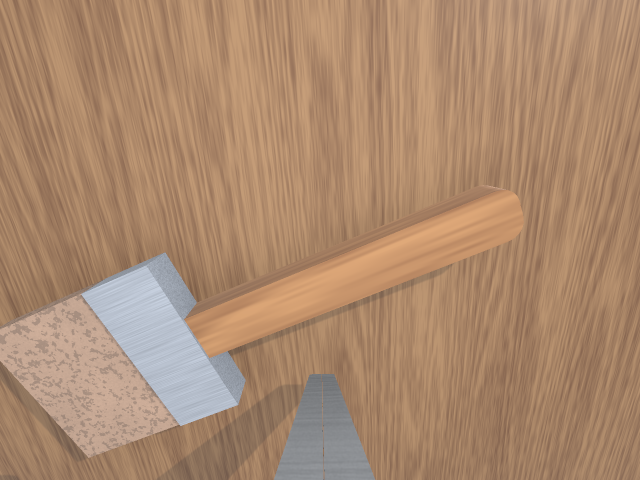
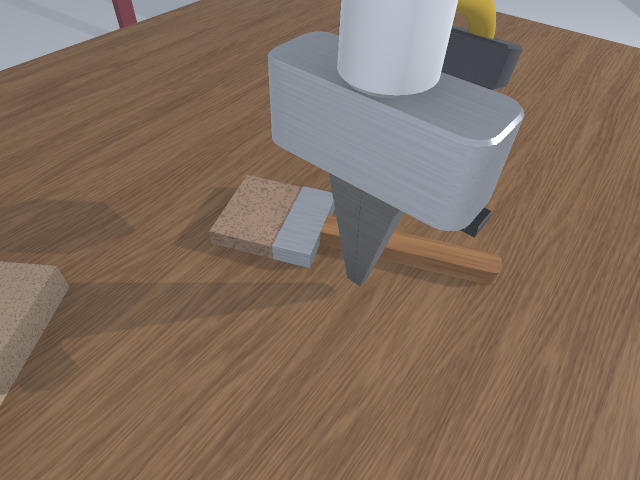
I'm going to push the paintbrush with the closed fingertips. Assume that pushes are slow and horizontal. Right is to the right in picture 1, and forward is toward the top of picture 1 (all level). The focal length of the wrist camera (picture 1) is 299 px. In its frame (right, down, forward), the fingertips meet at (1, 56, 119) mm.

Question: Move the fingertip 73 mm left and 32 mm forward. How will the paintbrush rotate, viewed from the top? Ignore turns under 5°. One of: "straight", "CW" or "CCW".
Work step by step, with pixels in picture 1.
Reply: The push goes from (321, 380) to (121, 310).
In picture 1, it goes mostly left.
The center of mass is at (198, 331). Projected to the push's height, it's at (196, 335).
The push's line passes through the center of mass.
Pushing left, through the center of mass, slides it with almost no turn.
Answer: straight

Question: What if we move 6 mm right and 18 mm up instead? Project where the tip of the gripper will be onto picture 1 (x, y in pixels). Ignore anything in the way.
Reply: (341, 419)
